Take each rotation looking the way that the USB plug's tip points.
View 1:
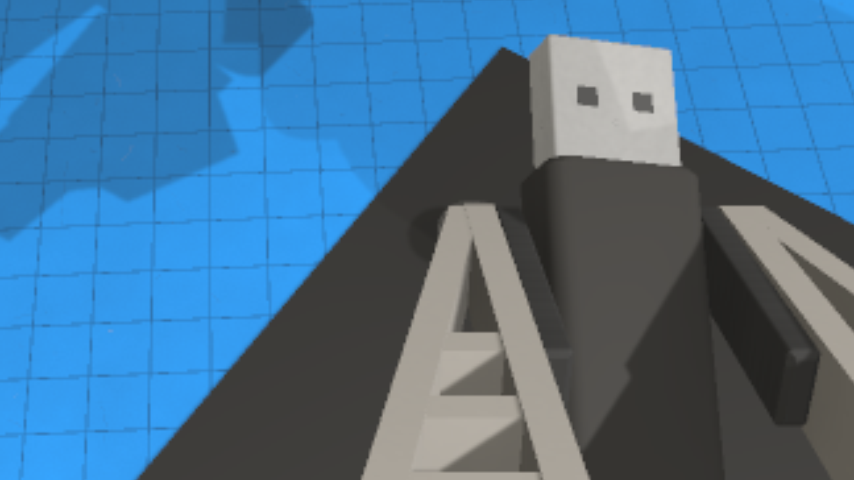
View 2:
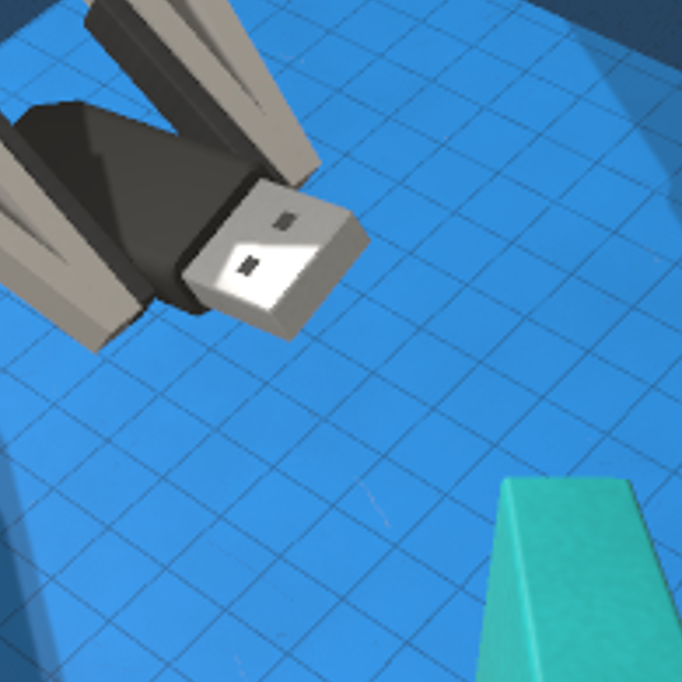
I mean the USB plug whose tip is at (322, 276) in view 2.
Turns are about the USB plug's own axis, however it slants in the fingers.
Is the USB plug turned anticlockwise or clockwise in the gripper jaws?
Clockwise

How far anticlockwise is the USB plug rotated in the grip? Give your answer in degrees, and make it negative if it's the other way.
-14
